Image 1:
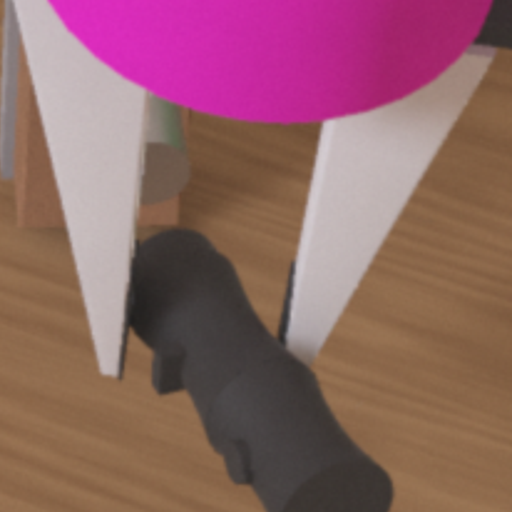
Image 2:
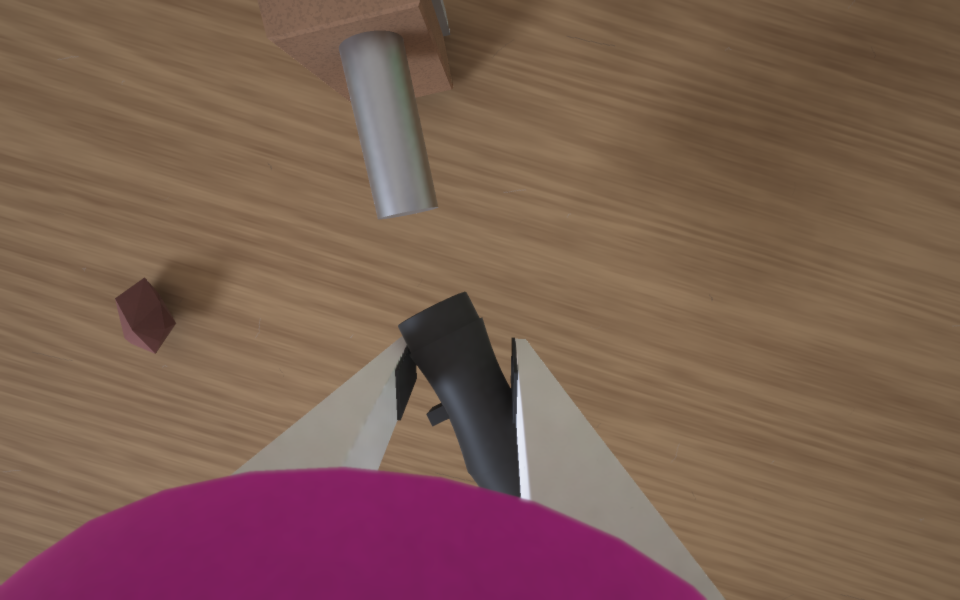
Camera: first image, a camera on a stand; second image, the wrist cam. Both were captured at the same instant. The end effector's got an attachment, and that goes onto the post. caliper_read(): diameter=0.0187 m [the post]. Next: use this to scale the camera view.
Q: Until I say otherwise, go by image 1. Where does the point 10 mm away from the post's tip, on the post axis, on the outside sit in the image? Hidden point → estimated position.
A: (154, 204)
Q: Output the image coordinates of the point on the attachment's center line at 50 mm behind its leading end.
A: (262, 410)
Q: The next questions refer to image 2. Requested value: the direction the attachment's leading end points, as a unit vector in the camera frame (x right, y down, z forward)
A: [-0.45, -0.89, 0.04]
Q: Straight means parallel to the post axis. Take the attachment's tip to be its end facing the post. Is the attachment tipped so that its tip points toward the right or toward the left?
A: Its tip points toward the left.
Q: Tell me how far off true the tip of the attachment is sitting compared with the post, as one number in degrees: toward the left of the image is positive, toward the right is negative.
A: 14°
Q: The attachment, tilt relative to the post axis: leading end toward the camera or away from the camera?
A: Away
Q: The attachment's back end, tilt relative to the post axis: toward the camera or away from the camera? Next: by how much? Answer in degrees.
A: Toward, 12°
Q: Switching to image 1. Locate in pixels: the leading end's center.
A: (166, 275)
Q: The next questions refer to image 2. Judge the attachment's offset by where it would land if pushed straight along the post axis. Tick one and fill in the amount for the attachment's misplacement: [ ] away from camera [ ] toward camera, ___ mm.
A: Away from camera, 1.4 mm
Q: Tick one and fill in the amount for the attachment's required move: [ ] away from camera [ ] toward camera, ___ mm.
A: Toward camera, 1.4 mm
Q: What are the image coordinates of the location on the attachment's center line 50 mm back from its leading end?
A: (504, 451)
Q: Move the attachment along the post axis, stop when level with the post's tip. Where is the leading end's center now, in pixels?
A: (411, 213)
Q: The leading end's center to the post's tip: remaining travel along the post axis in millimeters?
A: 30.4 mm
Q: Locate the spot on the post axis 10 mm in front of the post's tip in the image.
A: (415, 245)
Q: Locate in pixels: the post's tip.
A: (408, 213)
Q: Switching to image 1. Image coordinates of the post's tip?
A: (149, 173)
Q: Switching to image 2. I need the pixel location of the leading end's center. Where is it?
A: (432, 308)
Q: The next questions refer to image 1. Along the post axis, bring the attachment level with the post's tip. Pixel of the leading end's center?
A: (151, 179)
